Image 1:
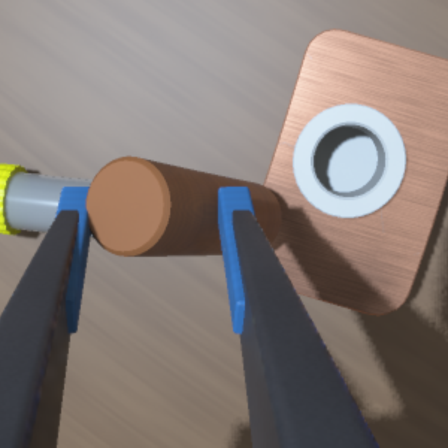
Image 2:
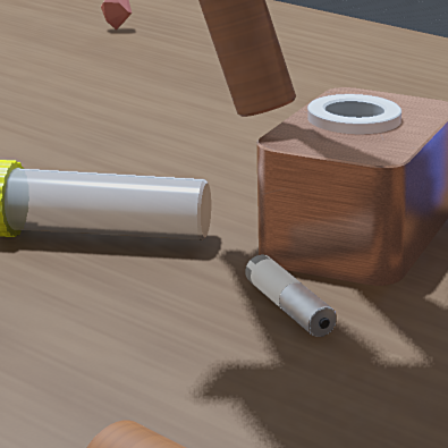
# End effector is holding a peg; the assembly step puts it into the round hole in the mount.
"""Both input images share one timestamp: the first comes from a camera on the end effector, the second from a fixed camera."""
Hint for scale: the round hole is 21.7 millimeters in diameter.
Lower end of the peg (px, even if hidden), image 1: (248, 218)
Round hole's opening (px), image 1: (349, 161)
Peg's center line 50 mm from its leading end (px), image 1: (161, 210)
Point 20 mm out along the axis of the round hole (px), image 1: (355, 162)
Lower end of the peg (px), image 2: (267, 108)
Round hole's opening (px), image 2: (354, 107)
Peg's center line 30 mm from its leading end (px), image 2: (239, 22)
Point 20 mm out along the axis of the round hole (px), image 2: (356, 53)
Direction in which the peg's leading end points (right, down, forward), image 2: [0.27, 0.91, 0.33]
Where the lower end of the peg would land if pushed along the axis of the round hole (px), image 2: (268, 117)
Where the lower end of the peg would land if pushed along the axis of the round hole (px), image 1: (249, 216)

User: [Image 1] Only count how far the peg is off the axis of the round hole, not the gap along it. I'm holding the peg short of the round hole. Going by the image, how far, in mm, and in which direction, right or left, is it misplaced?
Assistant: 30 mm, left

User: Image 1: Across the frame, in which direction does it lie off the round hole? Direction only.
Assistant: left

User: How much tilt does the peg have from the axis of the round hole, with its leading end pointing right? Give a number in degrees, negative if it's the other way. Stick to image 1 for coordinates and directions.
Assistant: 19

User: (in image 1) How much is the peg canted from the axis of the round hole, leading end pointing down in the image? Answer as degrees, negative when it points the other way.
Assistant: 8

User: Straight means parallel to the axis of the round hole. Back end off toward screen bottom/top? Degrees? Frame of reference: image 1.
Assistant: Toward screen top, 8°

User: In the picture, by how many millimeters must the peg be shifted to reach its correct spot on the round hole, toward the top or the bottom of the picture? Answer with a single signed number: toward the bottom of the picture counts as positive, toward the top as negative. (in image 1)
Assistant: -16 mm

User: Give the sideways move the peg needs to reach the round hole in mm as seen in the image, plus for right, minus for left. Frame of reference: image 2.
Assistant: +31 mm

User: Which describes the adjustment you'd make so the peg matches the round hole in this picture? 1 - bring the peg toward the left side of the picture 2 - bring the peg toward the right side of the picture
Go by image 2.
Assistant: 2

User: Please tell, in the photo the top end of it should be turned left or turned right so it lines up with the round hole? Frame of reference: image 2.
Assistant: right

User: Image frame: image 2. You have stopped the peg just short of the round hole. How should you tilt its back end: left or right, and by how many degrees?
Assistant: Right, 18°
